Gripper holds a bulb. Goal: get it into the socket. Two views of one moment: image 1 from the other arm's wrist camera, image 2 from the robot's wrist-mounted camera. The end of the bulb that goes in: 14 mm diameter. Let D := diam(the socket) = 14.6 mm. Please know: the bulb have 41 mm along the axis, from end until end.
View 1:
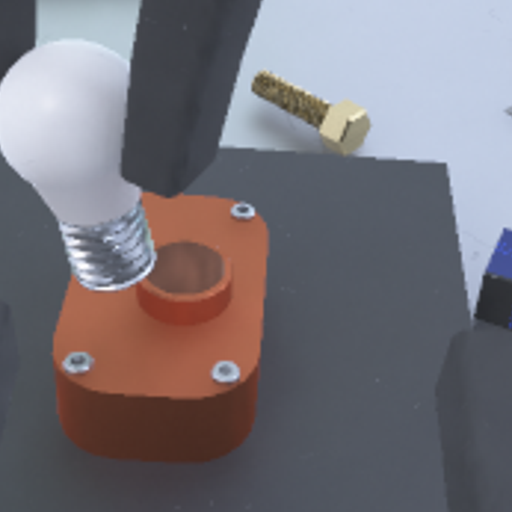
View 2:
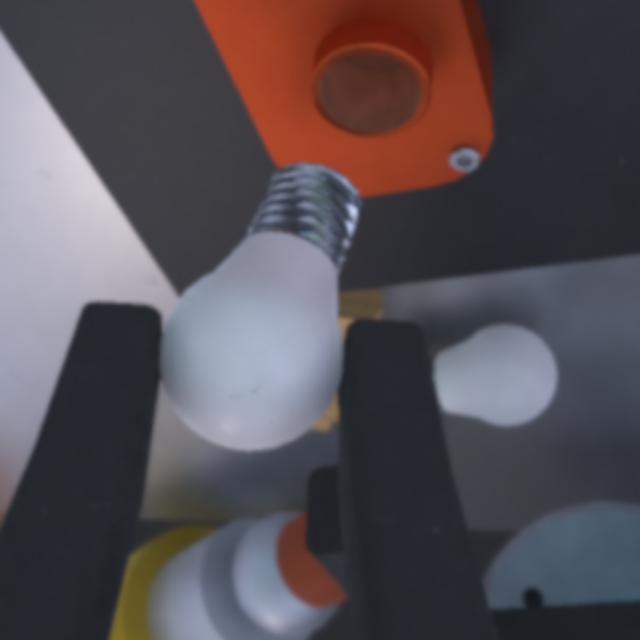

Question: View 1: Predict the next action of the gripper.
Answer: Tilt the bulb's tail end 10 degrees right and 3 degrees towards the camera, pivoting on its leading end. Shift the bulb 1.2 cm right and 0.8 cm away from the camera. Then guide it straight in.
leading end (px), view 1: [116, 267]
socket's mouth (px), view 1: [184, 267]
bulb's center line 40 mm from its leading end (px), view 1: [56, 53]
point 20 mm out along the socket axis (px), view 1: [185, 177]
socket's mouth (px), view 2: [370, 94]
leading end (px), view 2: [317, 193]
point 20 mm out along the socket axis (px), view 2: [359, 195]
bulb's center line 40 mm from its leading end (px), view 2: [222, 430]
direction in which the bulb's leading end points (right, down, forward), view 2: [0.28, -0.73, 0.62]
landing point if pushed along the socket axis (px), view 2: [322, 156]
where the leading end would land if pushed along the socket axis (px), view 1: [117, 301]
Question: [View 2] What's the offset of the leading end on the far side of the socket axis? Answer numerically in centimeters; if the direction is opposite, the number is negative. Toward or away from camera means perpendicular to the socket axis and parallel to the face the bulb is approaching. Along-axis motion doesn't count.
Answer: 1.3
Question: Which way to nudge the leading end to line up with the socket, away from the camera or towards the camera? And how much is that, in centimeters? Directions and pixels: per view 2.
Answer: towards, 1.3 cm
